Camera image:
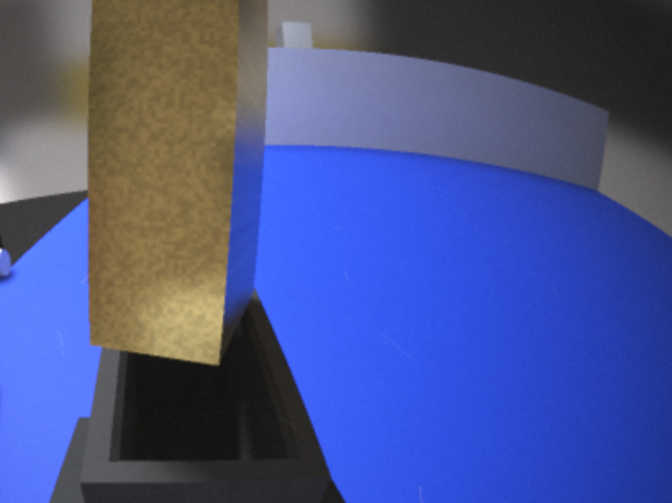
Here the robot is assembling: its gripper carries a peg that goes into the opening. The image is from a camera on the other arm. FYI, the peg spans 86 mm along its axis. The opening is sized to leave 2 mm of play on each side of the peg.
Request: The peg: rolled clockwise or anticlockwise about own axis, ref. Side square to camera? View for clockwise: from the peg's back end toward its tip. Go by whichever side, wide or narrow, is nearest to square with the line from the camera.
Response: Clockwise

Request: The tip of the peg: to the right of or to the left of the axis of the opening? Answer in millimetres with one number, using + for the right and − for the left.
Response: -1.0

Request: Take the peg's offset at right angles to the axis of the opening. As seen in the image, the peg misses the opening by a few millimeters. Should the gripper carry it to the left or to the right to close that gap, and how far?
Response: To the right, 1.0 mm

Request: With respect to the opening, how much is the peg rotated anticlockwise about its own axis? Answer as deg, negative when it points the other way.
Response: -18.7

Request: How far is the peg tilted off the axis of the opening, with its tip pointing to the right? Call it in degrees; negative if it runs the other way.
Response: -0.9

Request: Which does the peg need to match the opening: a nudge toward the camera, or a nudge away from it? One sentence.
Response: It needs a nudge toward the camera.

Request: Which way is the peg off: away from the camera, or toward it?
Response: away

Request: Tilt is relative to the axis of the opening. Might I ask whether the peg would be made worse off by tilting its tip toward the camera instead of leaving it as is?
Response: Yes

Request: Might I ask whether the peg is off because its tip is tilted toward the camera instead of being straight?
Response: Yes
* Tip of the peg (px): [189, 312]
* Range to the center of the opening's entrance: 6.2 cm
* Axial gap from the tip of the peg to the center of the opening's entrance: 4.2 mm
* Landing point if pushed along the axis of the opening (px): [188, 336]
